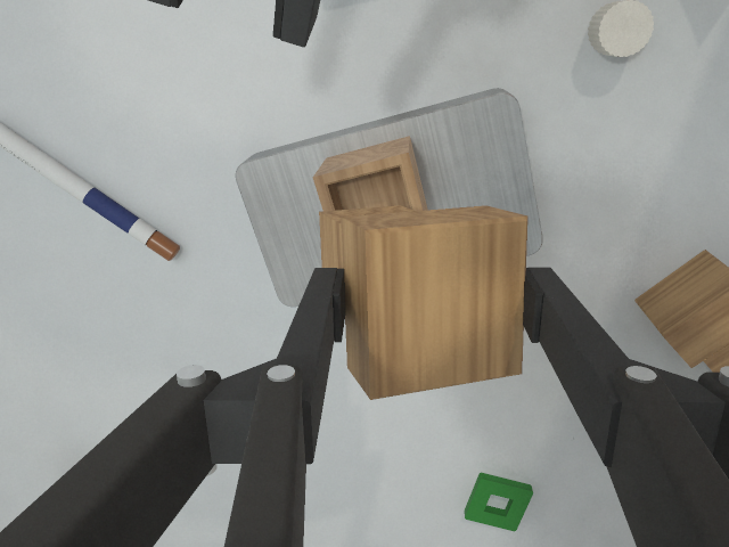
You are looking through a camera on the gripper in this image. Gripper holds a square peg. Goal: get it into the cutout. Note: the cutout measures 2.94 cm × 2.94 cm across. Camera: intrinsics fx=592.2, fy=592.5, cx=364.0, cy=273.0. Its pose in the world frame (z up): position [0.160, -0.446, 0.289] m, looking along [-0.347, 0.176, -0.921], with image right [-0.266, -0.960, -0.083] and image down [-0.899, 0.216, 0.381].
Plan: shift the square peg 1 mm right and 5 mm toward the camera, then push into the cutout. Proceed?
No. Tilt the square peg's tail end 19 deg left and 14 deg away from the camera, pivoting on its tip. Twist it 15 deg counterclockwise, as seen from its tail end. Then make that move, and slide it straight in.
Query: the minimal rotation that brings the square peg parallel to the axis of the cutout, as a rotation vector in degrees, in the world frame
[-24, -2, 0]
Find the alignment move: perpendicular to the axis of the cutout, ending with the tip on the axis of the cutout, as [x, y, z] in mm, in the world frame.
[3.8, -2.7, 0.0]
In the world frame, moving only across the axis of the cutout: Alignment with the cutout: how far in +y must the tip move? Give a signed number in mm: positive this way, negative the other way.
-3
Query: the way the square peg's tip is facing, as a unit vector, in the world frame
[-0.04, 0.40, -0.92]
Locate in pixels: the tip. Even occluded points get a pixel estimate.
[361, 250]
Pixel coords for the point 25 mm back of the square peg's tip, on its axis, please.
[385, 265]
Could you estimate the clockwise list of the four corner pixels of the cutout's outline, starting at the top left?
[327, 185], [399, 166], [417, 237], [347, 253]
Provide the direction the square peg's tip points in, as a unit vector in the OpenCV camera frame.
[-0.30, -0.23, 0.93]
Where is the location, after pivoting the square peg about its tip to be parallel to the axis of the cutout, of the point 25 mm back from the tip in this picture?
[354, 277]
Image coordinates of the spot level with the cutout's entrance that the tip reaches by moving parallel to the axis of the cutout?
[368, 222]
